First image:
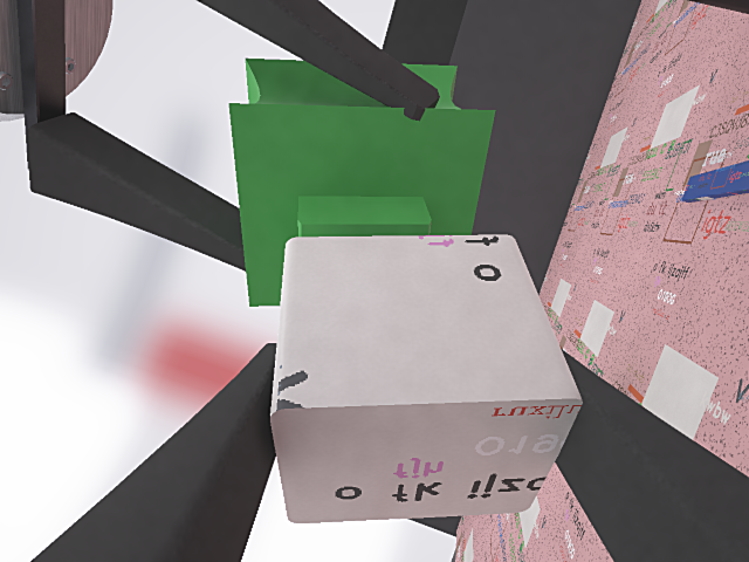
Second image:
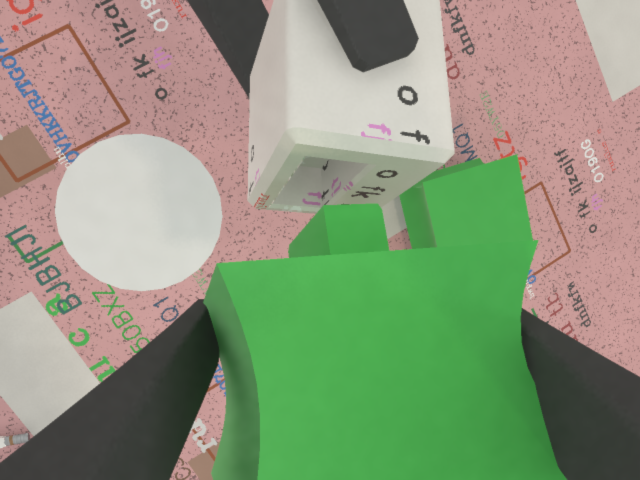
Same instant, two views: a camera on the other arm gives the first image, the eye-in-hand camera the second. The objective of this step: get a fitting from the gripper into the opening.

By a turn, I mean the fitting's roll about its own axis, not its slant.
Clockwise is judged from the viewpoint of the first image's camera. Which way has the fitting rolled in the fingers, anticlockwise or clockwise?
anticlockwise
